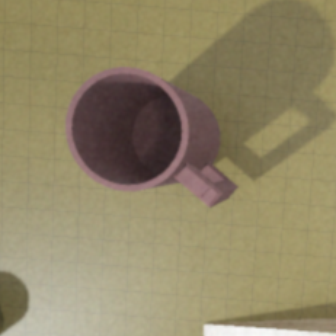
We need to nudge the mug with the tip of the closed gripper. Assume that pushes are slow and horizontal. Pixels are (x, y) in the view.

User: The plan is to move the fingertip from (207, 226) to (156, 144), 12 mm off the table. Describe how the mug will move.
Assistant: It slides, and turns clockwise by about 30° (seen from above).
